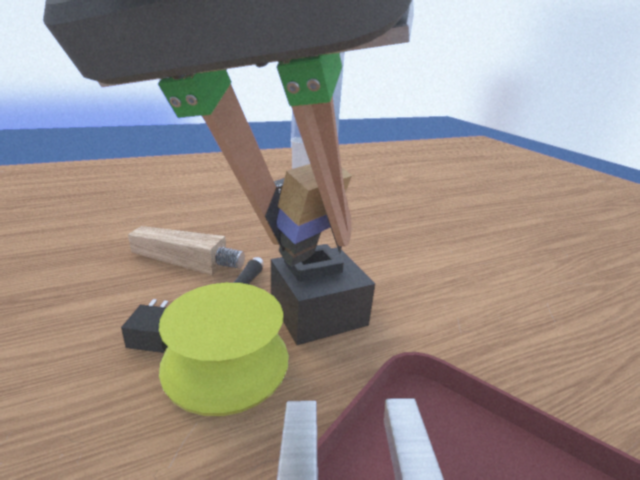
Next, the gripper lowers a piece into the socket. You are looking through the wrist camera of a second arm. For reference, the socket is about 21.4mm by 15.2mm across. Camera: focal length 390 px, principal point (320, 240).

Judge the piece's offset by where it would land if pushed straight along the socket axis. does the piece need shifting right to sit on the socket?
yes

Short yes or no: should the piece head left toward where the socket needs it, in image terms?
No

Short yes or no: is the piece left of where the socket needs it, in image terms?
Yes

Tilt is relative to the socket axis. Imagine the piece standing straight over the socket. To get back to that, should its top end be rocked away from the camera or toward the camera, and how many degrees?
Away from the camera, 15 degrees.

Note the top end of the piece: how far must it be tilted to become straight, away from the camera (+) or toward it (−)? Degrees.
15°

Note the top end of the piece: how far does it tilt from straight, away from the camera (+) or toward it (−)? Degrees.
-15°

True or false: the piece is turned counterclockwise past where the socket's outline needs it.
True

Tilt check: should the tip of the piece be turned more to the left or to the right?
right

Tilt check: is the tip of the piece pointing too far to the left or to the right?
left

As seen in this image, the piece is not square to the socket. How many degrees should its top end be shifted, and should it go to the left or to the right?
11 degrees, to the left

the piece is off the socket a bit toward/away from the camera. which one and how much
toward, 18 mm

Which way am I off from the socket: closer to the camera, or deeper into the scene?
Closer to the camera.

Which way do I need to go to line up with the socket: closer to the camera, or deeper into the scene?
Deeper into the scene.

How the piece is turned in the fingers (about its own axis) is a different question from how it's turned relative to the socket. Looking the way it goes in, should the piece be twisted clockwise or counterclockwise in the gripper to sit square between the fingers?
It should be twisted counterclockwise in the gripper.
